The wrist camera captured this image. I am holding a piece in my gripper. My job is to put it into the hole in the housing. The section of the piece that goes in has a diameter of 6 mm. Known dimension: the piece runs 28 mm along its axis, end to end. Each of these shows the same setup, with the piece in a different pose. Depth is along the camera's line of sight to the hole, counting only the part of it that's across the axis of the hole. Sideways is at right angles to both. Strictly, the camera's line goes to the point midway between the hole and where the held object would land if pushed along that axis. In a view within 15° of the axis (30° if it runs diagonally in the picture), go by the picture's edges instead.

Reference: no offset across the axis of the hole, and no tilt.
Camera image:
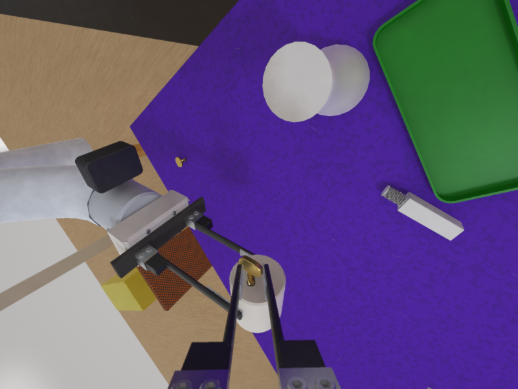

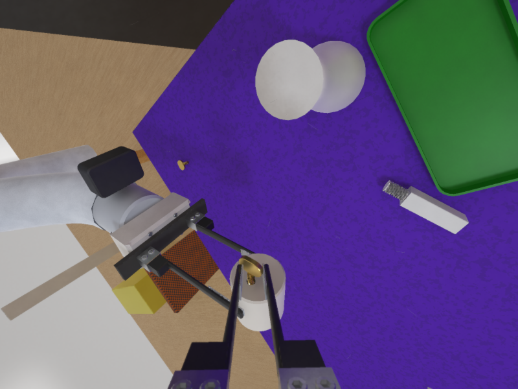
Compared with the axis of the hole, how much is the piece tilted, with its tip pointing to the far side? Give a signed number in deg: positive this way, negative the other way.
0
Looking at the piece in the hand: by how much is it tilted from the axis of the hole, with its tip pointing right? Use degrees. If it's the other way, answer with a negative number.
-2
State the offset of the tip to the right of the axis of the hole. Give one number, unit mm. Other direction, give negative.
-0.1
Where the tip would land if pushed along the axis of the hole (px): (251, 282)

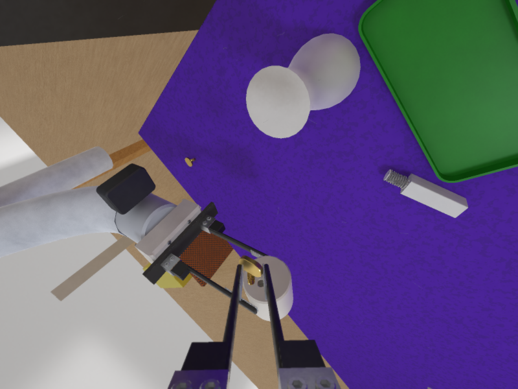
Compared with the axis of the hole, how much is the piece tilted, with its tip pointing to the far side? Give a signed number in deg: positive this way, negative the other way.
-4
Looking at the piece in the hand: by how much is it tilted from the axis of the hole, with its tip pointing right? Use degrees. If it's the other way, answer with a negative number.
-10
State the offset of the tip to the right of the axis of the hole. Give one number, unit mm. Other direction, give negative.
-7.8
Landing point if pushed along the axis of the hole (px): (256, 295)

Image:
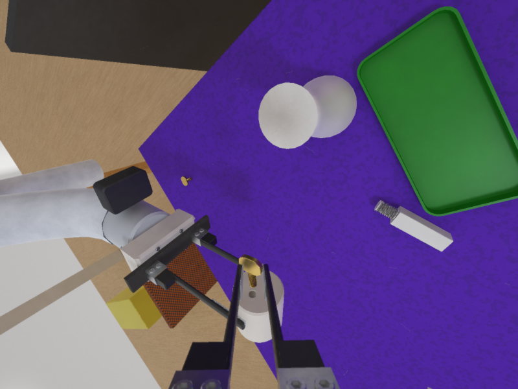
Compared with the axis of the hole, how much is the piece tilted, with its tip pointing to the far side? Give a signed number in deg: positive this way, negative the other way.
-8
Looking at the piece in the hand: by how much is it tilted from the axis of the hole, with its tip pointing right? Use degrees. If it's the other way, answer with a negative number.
3
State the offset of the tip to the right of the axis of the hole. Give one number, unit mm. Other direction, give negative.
1.2
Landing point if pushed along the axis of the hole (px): (254, 302)

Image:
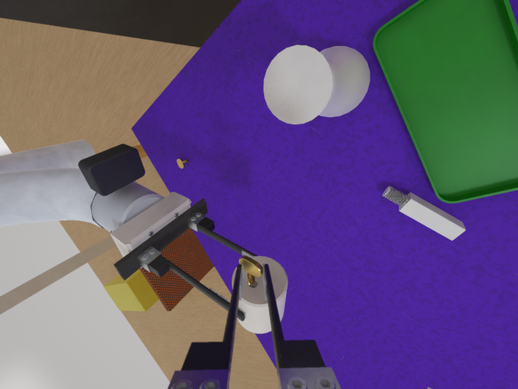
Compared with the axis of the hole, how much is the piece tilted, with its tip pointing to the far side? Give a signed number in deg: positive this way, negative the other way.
0
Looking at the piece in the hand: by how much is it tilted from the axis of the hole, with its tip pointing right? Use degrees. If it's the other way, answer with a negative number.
-1
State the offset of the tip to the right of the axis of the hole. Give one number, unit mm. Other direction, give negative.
-1.8
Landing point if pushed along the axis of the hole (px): (251, 283)

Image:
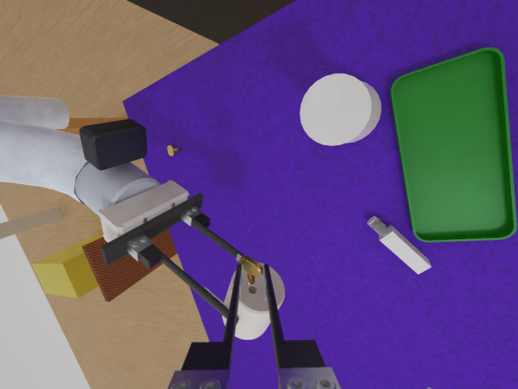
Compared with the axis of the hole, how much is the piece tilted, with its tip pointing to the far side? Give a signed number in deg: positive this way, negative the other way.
6
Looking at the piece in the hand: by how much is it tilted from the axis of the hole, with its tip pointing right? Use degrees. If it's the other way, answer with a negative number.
13
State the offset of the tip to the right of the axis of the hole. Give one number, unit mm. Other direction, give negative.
-3.6
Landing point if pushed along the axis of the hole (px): (249, 286)

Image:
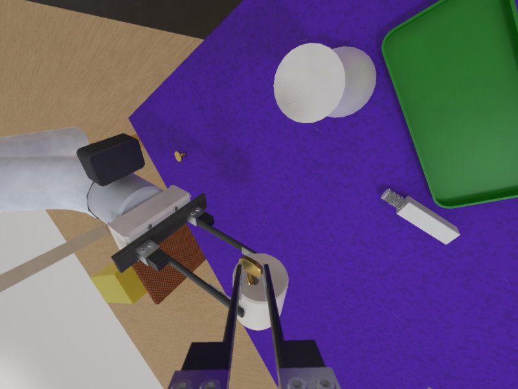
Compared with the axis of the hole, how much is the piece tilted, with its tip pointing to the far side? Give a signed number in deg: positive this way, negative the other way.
-1
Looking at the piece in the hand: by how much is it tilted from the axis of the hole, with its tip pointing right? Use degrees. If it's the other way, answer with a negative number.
3
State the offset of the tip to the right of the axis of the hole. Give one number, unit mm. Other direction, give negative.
-2.6
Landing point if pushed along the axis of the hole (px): (251, 282)

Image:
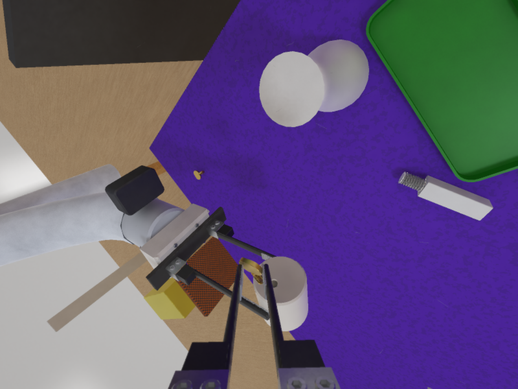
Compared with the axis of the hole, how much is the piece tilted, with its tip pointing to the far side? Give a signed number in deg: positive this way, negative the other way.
-2
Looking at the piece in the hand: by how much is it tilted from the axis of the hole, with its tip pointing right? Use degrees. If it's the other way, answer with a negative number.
13
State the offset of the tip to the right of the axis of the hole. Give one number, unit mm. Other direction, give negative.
-9.6
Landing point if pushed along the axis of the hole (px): (263, 289)
